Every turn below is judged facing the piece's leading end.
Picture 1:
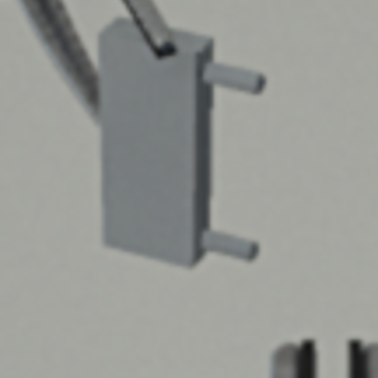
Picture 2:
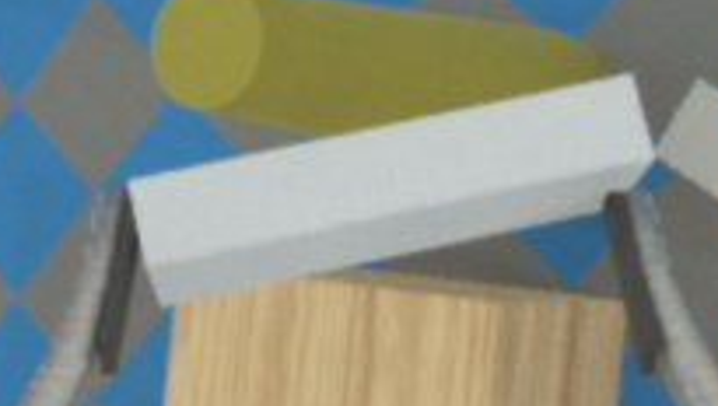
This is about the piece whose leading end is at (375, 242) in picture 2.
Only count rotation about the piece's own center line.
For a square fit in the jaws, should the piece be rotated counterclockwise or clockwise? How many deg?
13.0 degrees counterclockwise

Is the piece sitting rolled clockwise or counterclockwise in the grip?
clockwise
